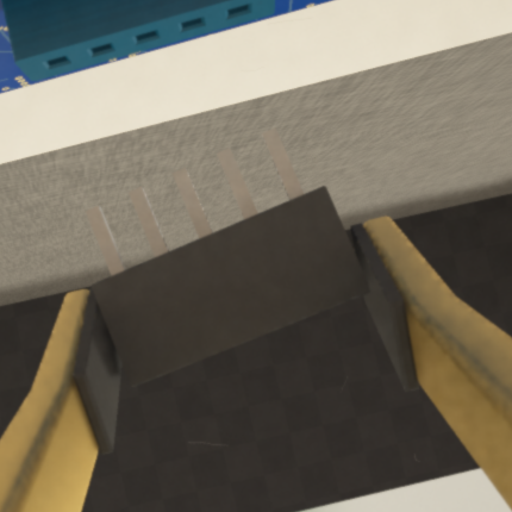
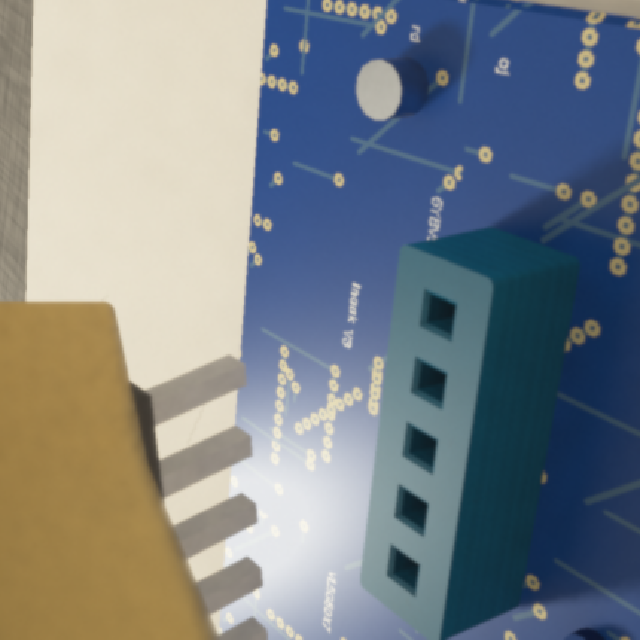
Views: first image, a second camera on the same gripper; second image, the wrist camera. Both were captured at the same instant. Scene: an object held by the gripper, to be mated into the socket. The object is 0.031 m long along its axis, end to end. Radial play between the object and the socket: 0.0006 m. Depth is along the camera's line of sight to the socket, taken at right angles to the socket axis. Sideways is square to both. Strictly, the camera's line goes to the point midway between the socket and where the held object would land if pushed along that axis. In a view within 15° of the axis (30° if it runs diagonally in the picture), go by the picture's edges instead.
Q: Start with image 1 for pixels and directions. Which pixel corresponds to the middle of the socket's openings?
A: [146, 37]
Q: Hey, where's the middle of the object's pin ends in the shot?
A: [179, 171]
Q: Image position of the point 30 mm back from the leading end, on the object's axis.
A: [248, 337]
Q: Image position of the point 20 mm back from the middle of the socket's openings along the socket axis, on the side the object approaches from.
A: [172, 150]
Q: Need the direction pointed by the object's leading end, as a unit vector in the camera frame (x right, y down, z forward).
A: [-0.37, -0.92, 0.10]
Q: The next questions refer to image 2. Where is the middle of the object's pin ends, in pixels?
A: [249, 507]
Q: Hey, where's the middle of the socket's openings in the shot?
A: [419, 448]
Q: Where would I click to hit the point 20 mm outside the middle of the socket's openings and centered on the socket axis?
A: [278, 494]
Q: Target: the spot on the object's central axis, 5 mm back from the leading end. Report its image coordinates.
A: [209, 527]
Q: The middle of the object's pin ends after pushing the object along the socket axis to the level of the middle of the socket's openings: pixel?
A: [420, 450]
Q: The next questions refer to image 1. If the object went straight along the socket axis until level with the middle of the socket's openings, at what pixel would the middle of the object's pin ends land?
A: [147, 36]
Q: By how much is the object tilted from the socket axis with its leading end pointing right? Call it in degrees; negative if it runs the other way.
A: -9
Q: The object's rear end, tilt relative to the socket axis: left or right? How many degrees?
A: Right, 9 deg
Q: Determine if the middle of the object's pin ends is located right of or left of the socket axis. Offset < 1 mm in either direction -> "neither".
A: neither
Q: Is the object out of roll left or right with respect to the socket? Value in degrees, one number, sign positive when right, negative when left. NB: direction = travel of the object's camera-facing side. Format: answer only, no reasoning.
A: -1
